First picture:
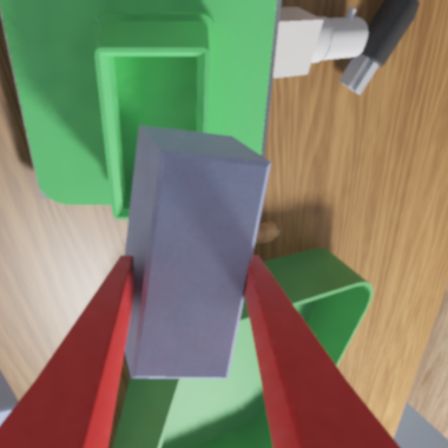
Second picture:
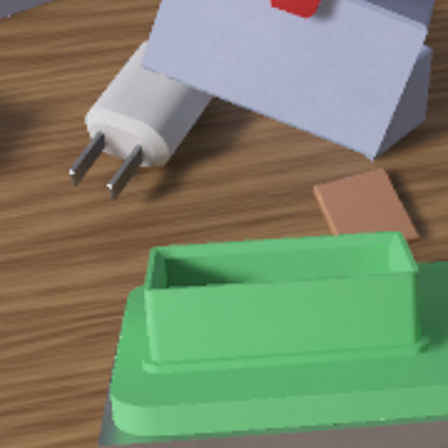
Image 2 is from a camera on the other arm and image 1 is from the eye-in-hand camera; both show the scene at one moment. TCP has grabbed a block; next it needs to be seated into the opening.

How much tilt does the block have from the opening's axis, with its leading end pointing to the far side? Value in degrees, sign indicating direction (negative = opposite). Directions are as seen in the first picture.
23
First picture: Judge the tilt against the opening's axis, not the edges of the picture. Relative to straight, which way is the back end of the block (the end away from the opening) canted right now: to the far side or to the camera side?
Camera side
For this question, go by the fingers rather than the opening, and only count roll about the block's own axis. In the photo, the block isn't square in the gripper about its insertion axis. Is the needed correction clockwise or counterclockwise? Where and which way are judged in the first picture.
Counterclockwise
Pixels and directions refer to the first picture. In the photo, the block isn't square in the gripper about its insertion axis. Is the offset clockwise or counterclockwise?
Clockwise
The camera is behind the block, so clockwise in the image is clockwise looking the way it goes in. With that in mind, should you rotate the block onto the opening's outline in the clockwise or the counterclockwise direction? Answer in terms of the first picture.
Rotate it in the counterclockwise direction.
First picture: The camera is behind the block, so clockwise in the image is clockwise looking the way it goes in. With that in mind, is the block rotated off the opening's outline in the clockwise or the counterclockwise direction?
It's rotated off in the clockwise direction.
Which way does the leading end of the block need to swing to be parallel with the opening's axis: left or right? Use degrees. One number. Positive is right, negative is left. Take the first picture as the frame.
11
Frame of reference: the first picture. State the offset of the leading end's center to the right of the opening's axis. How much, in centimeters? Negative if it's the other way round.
0.53
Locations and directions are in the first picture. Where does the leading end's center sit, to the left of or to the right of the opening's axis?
Right
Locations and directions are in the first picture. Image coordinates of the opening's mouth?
(156, 143)
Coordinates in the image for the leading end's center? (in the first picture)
(171, 230)
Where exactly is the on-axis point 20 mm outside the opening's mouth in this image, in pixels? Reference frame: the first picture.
(153, 183)
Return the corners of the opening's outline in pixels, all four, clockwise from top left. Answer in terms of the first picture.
(107, 59), (197, 59), (195, 212), (122, 212)
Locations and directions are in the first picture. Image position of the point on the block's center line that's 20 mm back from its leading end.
(187, 259)
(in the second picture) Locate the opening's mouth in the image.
(279, 259)
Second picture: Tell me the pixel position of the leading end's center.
(266, 95)
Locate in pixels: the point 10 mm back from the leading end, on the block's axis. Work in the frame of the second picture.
(281, 53)
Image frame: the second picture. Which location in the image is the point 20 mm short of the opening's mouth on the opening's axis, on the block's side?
(274, 173)
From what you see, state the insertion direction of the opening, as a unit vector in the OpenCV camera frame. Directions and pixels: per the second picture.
[0.03, 0.95, 0.31]
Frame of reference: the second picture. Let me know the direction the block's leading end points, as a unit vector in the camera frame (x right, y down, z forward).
[-0.36, 0.82, 0.45]
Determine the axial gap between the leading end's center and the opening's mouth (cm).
3.89 cm
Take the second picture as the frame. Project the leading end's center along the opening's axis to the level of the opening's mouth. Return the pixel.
(276, 267)
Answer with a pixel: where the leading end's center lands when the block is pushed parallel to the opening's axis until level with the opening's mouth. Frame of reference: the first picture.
(173, 146)
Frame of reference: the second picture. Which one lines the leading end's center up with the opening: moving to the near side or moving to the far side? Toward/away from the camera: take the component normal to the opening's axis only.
Far side
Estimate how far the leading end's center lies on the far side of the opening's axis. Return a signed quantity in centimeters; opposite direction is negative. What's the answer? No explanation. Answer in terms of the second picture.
-0.53
